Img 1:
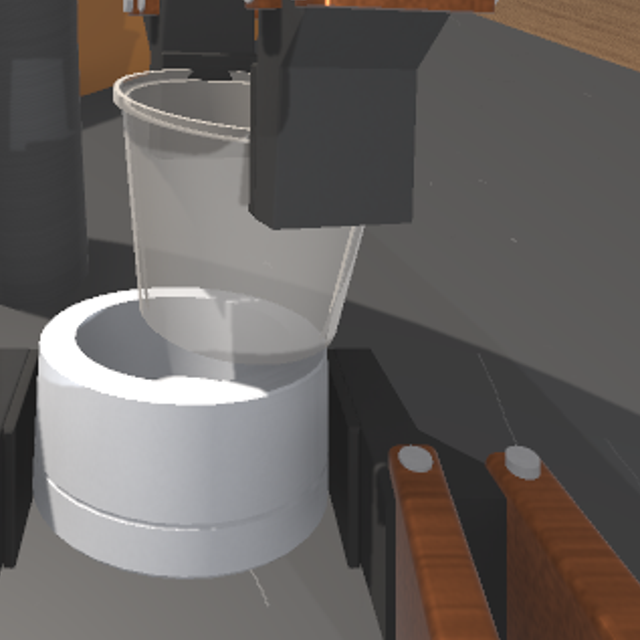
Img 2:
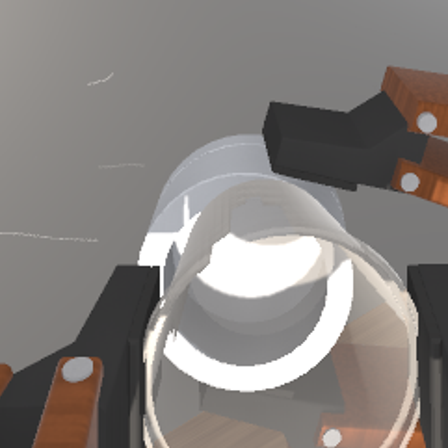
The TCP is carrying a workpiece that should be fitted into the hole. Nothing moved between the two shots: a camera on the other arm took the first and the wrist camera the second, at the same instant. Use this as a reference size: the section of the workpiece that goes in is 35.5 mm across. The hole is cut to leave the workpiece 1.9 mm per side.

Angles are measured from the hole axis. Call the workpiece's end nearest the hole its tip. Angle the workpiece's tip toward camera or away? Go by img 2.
toward
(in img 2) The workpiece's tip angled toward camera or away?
away
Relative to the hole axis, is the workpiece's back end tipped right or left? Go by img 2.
Right
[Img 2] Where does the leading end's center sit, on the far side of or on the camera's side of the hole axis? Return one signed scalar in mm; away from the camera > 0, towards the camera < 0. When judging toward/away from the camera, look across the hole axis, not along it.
-9
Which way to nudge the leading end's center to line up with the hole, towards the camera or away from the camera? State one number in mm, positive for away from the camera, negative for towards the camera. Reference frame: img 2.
9
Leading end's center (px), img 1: (236, 309)
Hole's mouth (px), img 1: (183, 333)
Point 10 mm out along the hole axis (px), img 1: (184, 275)
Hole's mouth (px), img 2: (244, 282)
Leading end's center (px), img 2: (261, 257)
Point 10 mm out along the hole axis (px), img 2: (242, 310)
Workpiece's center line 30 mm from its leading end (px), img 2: (278, 344)
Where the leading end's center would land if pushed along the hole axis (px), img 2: (262, 245)
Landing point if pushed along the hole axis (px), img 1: (236, 338)
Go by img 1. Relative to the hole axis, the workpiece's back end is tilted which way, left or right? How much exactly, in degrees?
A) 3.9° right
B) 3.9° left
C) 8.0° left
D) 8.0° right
A
